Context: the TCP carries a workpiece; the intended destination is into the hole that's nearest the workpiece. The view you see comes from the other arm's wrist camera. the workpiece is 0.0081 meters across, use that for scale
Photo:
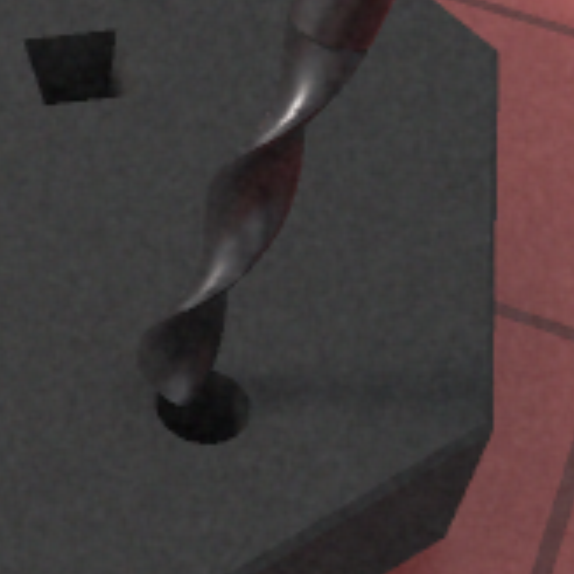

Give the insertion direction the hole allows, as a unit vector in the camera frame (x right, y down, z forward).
[-0.03, 0.60, 0.80]
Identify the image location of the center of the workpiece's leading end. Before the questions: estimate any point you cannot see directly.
(163, 381)
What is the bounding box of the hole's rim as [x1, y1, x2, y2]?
[155, 368, 250, 444]
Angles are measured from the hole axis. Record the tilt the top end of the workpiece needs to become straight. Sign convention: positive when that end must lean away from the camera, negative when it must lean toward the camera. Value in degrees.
-12°
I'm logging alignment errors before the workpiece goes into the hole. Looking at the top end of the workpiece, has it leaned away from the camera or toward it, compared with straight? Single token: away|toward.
away
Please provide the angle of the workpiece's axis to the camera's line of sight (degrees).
53°
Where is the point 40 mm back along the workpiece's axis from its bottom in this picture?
(314, 60)
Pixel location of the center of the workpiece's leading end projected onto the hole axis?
(204, 398)
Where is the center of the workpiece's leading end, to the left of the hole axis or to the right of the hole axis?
Left
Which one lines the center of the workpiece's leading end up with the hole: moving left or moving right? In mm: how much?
Right, 5 mm
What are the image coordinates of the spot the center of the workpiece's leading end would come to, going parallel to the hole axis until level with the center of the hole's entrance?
(161, 388)
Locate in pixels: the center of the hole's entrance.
(203, 405)
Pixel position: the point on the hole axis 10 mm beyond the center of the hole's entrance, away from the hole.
(217, 344)
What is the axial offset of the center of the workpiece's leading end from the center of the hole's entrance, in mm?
1 mm
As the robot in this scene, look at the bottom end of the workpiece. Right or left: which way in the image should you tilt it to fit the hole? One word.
right
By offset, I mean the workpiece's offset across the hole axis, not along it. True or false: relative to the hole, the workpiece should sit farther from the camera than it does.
False
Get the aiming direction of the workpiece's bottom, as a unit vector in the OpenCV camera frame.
[-0.26, 0.70, 0.66]
